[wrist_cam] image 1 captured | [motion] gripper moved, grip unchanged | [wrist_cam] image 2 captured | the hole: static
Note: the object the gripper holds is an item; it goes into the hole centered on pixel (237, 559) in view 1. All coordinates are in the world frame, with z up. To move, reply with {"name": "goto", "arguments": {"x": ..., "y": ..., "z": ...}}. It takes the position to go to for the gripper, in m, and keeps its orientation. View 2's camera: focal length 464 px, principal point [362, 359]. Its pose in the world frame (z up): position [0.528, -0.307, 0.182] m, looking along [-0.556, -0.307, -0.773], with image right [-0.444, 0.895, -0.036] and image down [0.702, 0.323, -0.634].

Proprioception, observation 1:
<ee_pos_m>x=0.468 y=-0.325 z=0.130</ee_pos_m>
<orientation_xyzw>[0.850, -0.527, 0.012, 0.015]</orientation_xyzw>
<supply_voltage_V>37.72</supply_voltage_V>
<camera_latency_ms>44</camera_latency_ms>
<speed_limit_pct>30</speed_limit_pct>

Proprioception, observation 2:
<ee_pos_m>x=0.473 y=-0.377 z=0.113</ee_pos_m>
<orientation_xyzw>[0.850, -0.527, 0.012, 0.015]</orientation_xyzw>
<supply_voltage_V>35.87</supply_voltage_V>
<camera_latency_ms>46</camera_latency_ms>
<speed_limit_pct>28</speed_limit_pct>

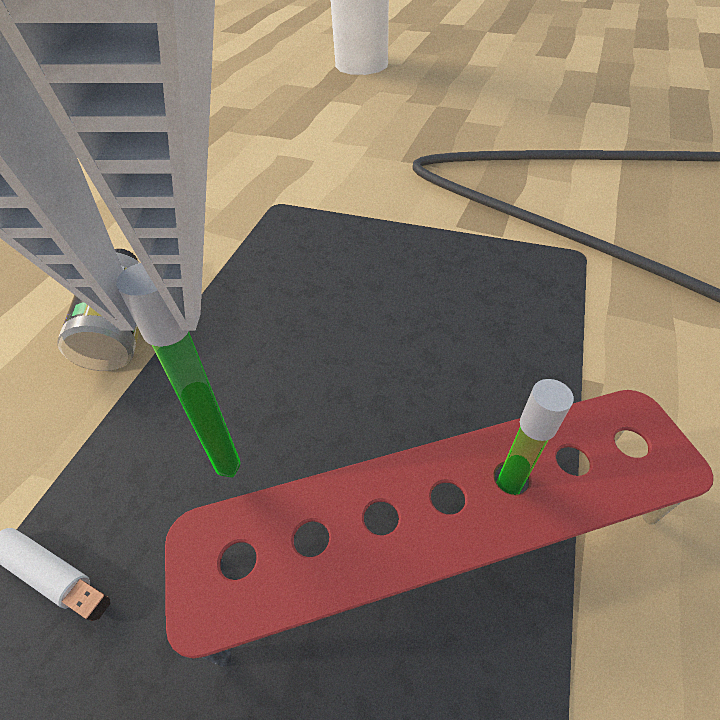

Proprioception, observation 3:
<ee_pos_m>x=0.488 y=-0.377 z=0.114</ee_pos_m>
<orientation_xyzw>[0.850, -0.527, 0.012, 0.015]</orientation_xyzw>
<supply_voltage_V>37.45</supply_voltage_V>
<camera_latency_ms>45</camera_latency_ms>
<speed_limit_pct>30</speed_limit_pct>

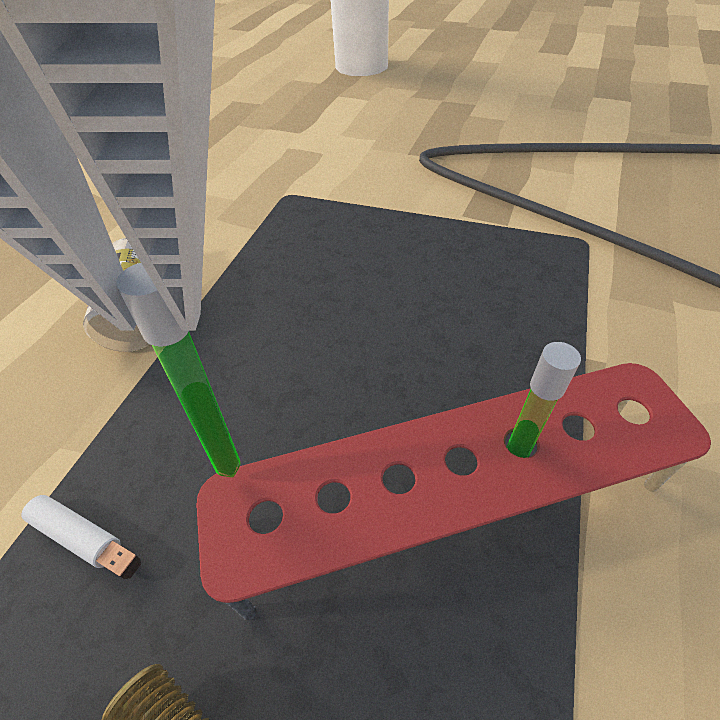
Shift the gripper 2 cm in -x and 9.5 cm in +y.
{"name": "goto", "arguments": {"x": 0.468, "y": -0.282, "z": 0.114}}
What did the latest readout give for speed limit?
30%
